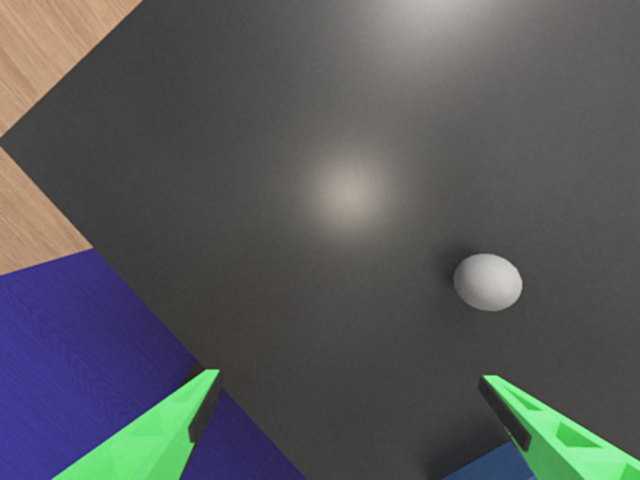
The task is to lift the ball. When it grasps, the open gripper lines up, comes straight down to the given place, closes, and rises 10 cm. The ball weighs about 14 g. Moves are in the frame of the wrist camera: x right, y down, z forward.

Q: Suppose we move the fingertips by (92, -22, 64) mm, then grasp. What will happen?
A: It's held firmly, and lifts cleanly.
